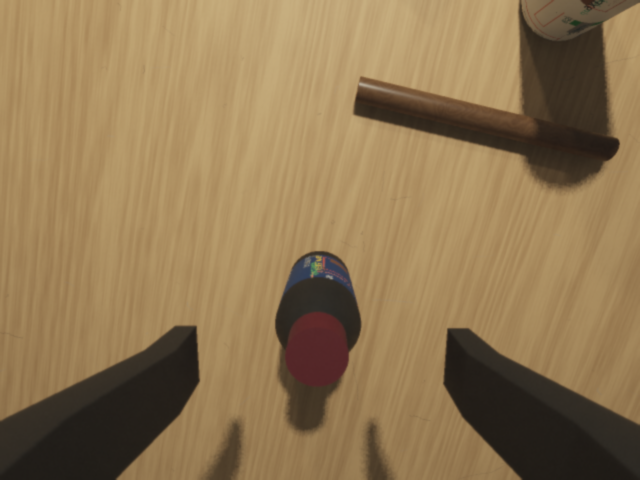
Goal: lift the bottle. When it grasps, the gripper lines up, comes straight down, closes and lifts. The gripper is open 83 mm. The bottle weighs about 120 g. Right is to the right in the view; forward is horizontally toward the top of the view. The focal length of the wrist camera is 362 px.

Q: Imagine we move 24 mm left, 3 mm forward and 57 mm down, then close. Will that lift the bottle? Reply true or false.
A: false
